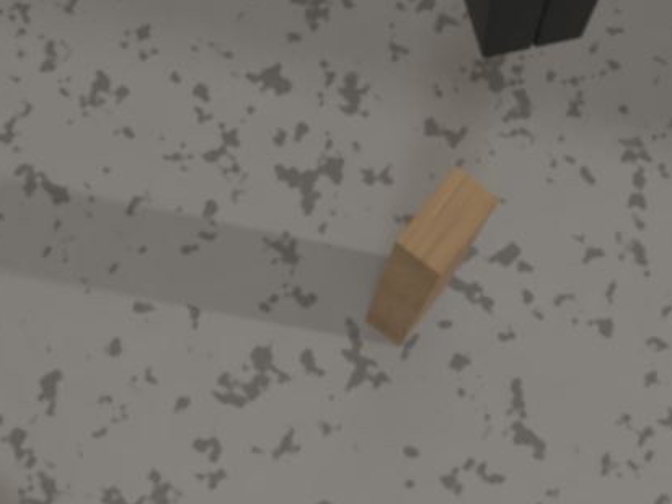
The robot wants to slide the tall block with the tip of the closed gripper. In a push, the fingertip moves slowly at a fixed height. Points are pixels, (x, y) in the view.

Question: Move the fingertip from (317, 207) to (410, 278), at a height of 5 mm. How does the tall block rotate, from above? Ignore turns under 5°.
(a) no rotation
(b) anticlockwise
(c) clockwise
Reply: c
